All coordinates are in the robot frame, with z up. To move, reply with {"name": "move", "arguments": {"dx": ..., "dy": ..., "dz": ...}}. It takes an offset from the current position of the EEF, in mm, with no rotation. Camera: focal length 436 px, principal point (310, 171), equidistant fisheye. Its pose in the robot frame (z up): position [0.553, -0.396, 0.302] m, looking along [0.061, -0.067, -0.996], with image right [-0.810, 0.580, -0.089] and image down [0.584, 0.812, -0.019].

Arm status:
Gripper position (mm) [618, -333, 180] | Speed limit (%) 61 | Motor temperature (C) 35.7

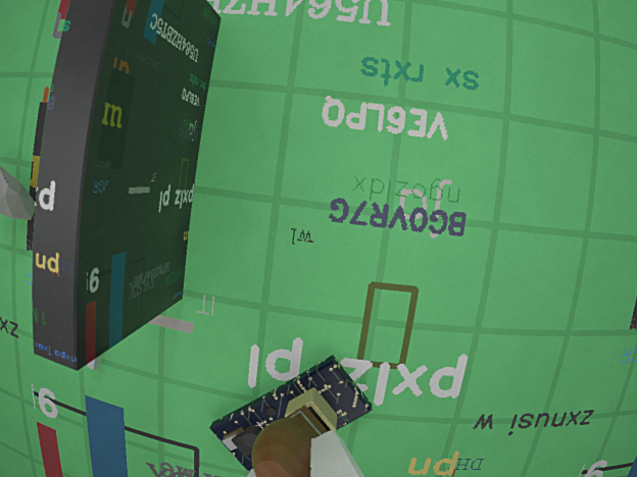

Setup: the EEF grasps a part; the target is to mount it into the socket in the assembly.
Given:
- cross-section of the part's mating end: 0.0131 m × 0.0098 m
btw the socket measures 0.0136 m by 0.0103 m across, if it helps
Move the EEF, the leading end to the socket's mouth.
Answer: {"name": "move", "arguments": {"dx": 0, "dy": 2, "dz": -3}}
